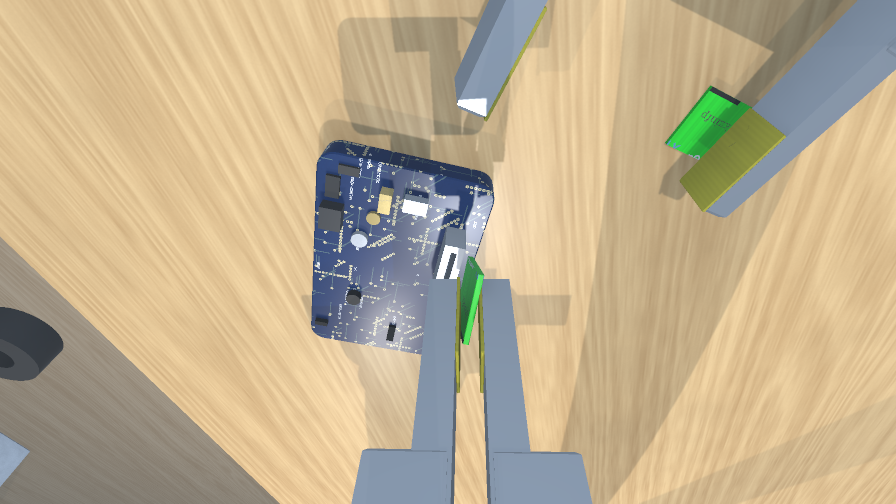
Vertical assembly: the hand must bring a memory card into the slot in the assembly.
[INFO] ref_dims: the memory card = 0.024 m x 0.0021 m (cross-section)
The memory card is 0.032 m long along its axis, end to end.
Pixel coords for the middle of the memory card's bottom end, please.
(464, 285)

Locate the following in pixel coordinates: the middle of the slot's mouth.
(447, 275)

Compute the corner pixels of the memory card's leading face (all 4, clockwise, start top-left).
(467, 255), (473, 256), (460, 314), (455, 313)

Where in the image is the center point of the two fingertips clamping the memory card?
(469, 297)

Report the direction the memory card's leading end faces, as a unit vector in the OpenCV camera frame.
[-0.05, -0.17, 0.98]

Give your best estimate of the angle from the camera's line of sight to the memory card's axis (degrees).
16°

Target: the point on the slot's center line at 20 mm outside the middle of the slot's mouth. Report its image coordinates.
(445, 309)

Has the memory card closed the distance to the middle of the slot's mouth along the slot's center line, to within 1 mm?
No

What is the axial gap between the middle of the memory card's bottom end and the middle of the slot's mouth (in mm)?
9.8 mm

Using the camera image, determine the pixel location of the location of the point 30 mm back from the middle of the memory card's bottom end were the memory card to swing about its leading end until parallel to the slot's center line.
(463, 344)

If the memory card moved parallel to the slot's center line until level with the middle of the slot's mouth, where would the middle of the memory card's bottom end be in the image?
(464, 269)

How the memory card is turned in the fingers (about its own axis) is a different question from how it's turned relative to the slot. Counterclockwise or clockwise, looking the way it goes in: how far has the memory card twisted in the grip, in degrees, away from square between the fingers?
clockwise, 13 degrees

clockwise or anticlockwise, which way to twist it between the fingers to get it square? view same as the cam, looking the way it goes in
anticlockwise

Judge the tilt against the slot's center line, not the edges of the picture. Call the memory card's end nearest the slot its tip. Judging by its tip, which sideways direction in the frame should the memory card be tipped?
Right

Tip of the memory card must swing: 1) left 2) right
2

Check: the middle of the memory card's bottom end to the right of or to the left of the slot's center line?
Right

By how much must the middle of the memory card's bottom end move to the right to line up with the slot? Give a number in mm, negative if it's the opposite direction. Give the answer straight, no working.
-7.0

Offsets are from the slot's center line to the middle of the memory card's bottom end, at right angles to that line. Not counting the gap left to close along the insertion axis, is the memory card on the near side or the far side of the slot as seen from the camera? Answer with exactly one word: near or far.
near

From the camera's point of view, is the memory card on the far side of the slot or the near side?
The near side

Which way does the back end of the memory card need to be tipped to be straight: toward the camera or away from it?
The back end needs to be tipped away from the camera.

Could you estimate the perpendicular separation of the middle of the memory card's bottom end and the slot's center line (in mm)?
7.9 mm
